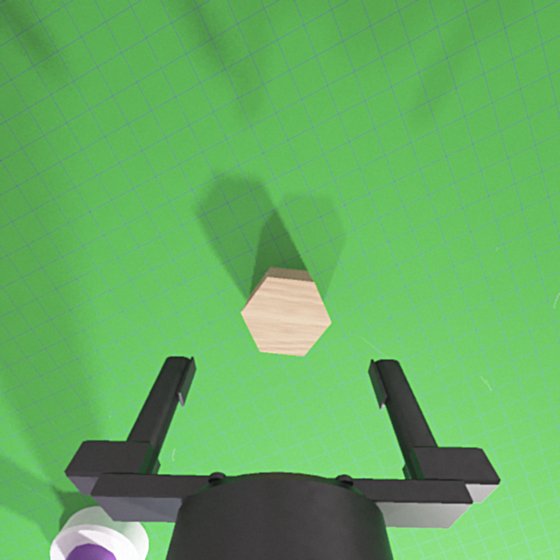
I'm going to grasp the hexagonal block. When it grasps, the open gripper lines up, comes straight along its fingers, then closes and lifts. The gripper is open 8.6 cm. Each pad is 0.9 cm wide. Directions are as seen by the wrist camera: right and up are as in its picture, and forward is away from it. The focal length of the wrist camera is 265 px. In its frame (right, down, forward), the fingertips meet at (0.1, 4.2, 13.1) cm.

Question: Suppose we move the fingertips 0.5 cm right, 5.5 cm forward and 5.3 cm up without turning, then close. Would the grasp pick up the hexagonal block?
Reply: No

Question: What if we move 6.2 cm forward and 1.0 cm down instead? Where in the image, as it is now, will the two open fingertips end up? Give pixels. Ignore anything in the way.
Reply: (222, 350) and (340, 351)

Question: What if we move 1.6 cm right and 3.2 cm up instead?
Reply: (227, 299) and (400, 301)
